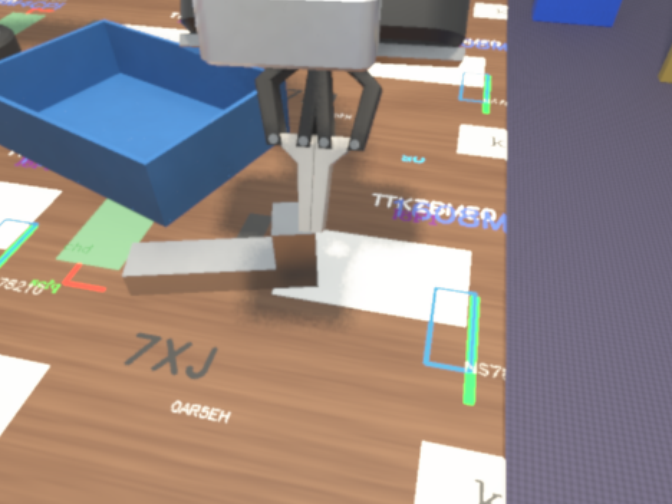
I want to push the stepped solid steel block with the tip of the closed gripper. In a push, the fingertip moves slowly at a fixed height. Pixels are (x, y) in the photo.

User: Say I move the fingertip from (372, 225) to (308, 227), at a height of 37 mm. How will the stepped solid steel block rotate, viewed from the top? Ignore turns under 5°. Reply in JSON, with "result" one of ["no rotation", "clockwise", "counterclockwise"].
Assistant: {"result": "no rotation"}
